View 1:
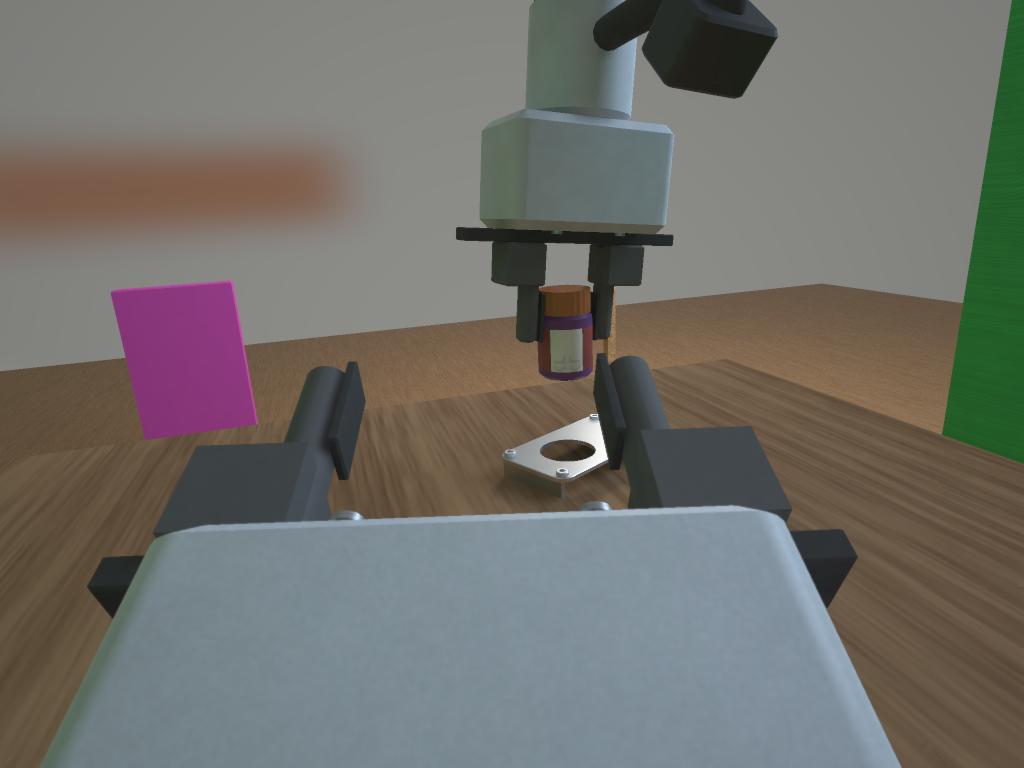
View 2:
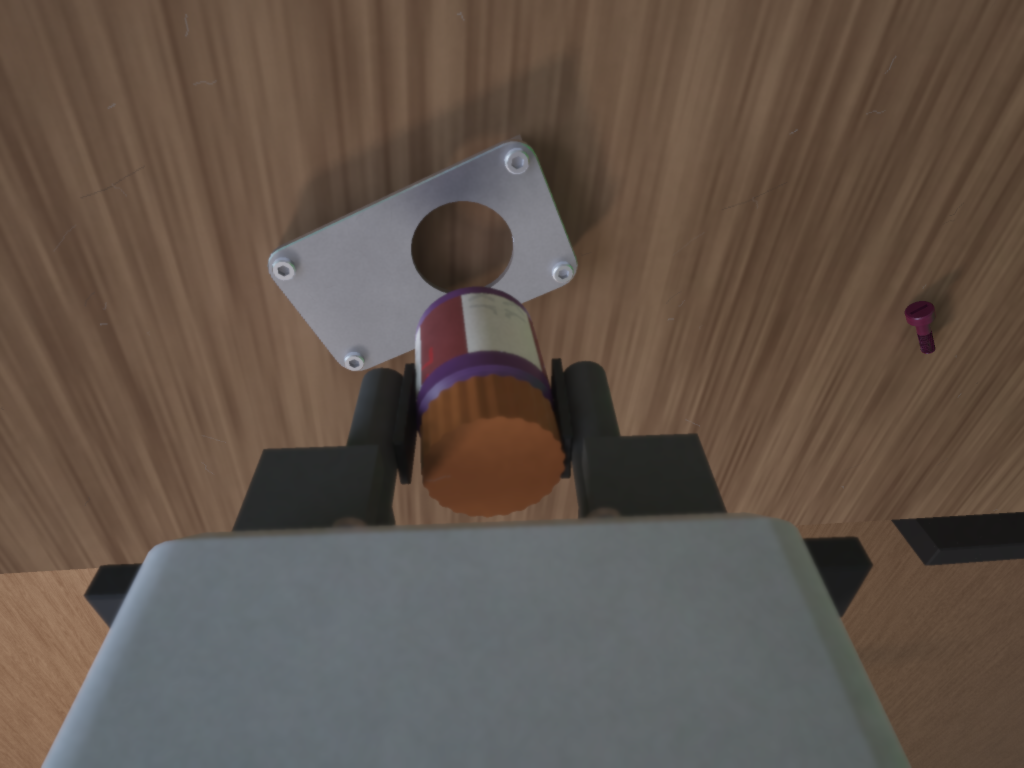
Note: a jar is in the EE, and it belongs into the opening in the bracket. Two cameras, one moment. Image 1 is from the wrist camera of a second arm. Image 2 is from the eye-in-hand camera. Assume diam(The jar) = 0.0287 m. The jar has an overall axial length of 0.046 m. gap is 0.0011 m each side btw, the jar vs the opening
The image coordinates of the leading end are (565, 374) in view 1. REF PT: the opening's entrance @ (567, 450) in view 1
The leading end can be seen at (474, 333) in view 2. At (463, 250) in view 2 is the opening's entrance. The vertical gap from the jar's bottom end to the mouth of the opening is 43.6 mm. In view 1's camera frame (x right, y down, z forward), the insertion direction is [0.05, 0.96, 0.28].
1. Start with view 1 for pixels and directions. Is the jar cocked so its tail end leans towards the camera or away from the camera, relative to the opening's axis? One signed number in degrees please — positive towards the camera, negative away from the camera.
0
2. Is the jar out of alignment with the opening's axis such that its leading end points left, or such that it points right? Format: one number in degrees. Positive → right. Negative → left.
0
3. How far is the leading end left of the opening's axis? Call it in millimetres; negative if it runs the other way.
0.0
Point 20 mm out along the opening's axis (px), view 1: (566, 416)
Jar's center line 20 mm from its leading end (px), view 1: (564, 337)
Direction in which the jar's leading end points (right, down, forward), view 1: [0.05, 0.96, 0.28]
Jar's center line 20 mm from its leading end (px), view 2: (481, 384)
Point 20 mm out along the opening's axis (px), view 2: (467, 284)
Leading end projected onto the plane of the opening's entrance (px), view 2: (462, 251)
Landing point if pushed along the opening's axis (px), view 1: (567, 450)
